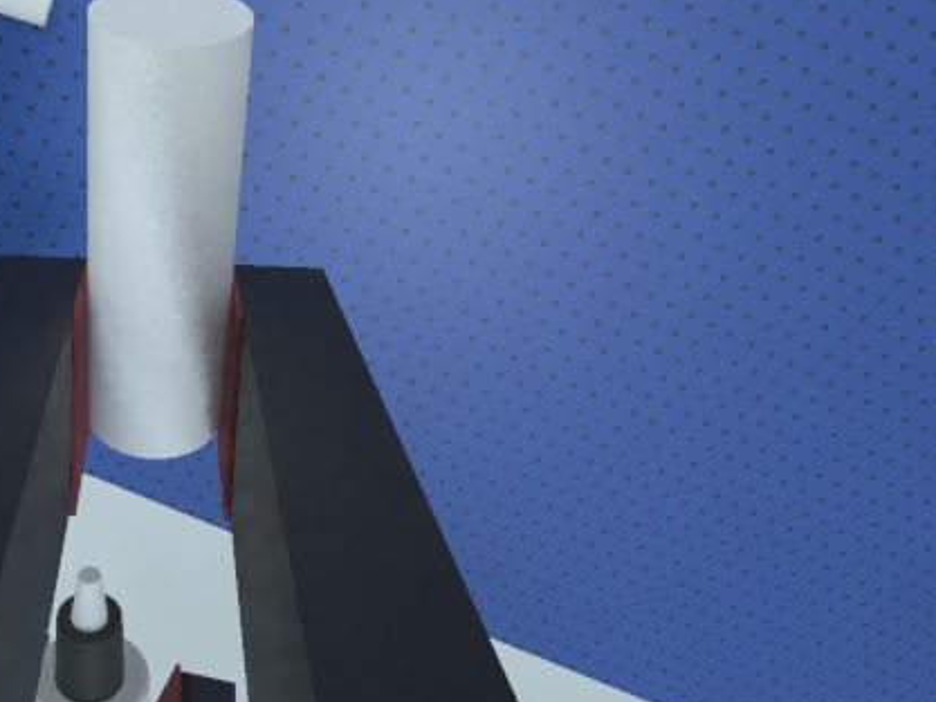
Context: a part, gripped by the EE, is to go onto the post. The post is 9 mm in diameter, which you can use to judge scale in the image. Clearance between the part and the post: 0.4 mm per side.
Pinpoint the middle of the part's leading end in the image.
[154, 415]
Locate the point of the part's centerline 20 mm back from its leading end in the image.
[160, 252]
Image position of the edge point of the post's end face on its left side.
[78, 574]
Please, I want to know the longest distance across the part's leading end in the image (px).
132
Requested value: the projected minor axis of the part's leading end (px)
86
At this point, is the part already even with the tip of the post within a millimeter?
no
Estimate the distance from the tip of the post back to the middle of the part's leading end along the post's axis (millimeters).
28.0
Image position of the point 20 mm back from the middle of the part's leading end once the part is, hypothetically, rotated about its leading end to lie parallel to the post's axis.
[160, 252]
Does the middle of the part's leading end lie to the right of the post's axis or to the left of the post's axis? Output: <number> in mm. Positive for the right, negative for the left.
+6.8
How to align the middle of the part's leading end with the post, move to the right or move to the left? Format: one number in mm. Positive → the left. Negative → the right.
+6.8
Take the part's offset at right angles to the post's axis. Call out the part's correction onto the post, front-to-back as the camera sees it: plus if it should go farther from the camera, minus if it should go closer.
+3.5 mm
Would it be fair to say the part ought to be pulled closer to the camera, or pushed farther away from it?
pushed
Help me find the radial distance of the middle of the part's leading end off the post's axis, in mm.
7.6
